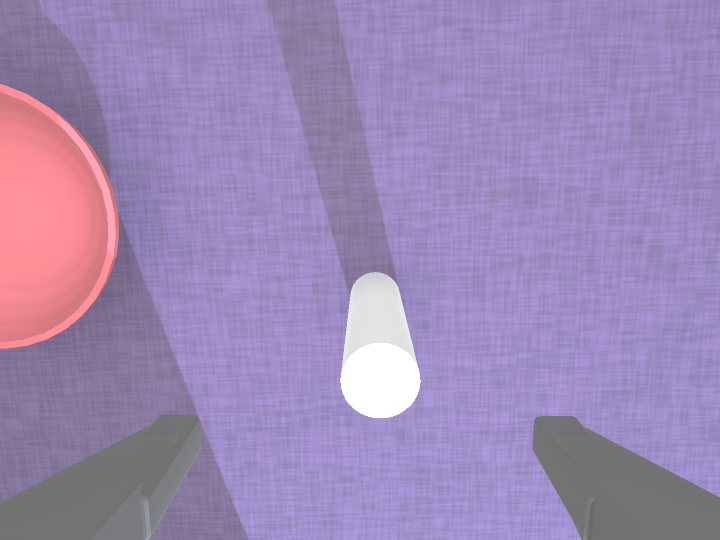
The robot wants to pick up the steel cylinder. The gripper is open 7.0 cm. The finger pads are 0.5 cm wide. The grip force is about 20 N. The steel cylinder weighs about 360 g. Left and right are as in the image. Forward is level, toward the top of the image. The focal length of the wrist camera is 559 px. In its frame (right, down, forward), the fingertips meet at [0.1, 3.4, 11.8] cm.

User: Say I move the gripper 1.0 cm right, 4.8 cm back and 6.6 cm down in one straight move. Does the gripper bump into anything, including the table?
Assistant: No.

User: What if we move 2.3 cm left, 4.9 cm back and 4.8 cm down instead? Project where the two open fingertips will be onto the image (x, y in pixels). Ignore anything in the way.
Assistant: [181, 502] and [404, 503]

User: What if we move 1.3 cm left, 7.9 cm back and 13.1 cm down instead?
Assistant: [264, 452] and [413, 452]

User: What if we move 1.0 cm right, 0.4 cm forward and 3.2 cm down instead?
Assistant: [273, 362] and [538, 363]

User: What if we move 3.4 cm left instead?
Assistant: [41, 431] and [370, 432]

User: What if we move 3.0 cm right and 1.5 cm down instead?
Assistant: [343, 402] and [638, 403]

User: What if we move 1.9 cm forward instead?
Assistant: [195, 345] and [538, 346]
